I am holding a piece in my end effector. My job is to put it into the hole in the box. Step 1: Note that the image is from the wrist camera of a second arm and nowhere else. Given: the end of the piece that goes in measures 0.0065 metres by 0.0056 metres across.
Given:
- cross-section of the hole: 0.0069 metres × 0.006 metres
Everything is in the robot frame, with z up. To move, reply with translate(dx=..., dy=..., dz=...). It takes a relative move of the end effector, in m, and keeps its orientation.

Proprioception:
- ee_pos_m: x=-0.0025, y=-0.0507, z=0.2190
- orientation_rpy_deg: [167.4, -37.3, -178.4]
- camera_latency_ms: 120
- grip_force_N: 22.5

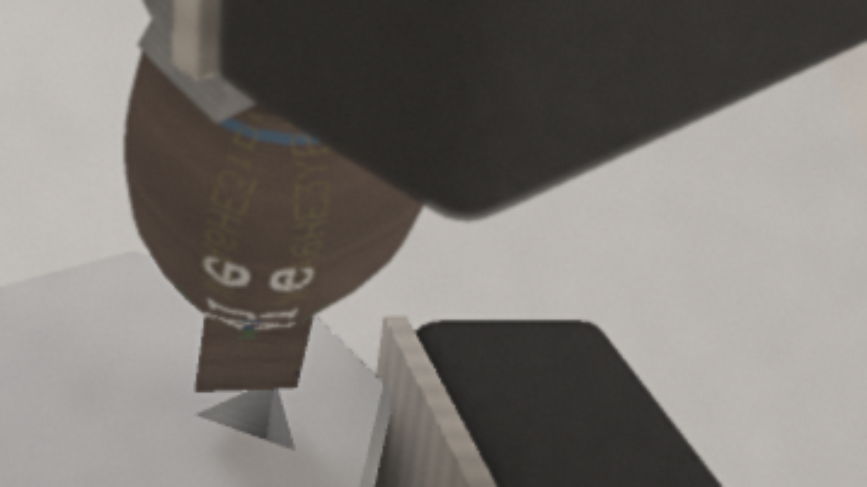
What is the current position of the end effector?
x=-0.0025, y=-0.0507, z=0.2190
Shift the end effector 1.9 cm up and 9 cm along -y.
translate(dx=0.0000, dy=-0.0900, dz=0.0190)
